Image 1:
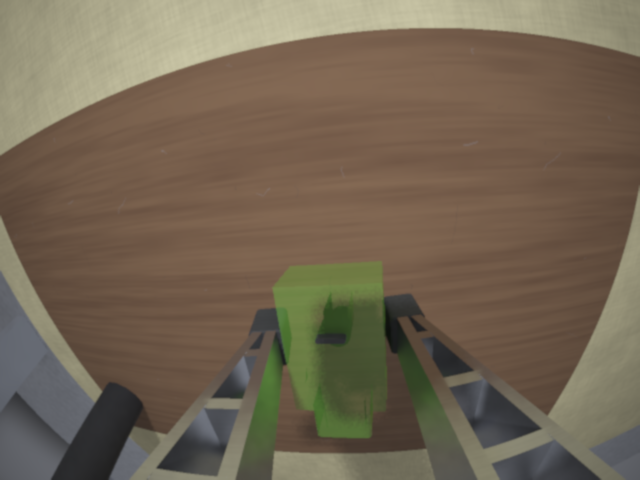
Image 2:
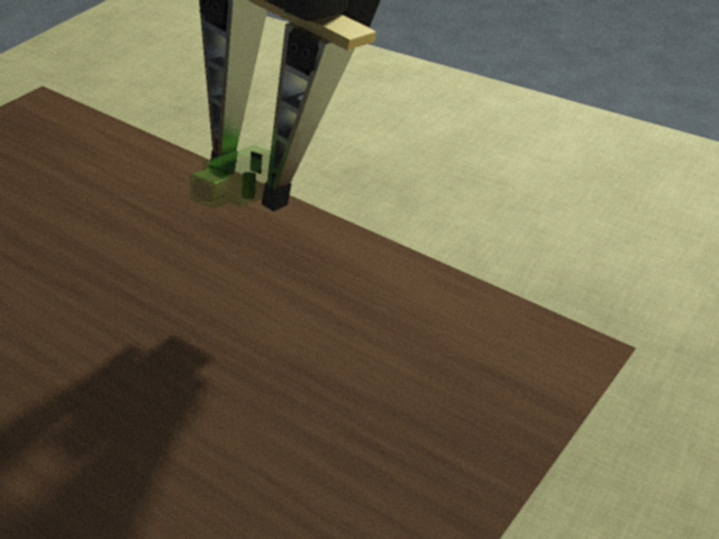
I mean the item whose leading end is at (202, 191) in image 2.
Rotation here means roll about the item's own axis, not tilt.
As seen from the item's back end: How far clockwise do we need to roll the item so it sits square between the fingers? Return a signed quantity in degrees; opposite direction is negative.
-10
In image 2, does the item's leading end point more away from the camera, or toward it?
toward
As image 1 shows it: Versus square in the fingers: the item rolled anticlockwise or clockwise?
clockwise
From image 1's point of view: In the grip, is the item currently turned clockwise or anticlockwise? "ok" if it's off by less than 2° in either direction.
clockwise
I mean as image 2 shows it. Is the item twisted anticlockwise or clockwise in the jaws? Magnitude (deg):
anticlockwise, 10°
